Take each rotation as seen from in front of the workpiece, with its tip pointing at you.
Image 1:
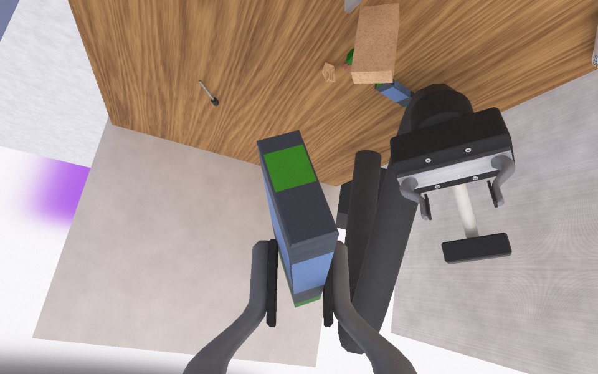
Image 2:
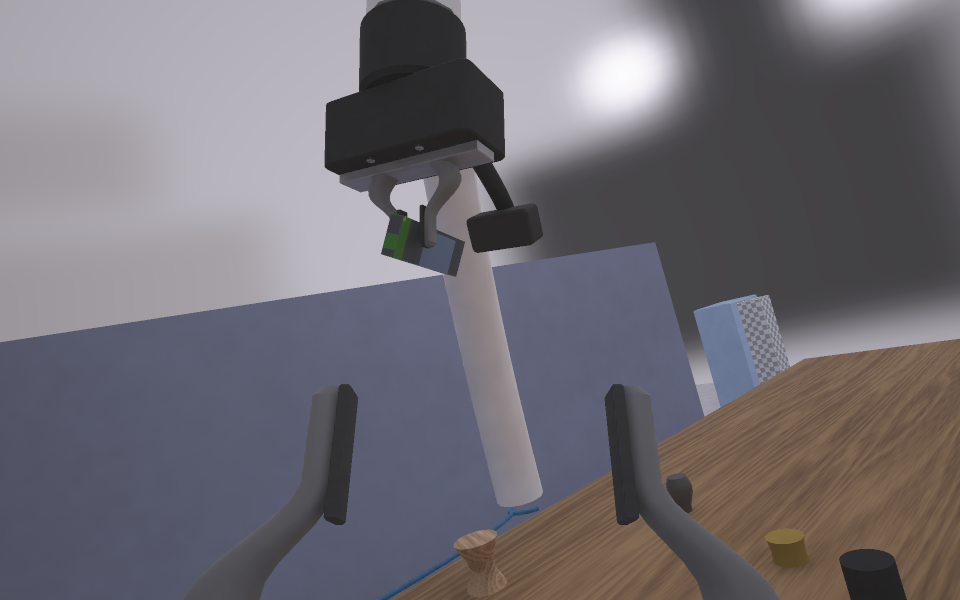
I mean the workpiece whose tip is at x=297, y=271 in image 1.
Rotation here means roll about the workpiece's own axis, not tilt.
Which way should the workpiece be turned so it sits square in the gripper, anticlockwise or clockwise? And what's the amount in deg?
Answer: 18° anticlockwise
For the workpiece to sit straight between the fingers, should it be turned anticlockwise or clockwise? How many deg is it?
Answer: 18° anticlockwise
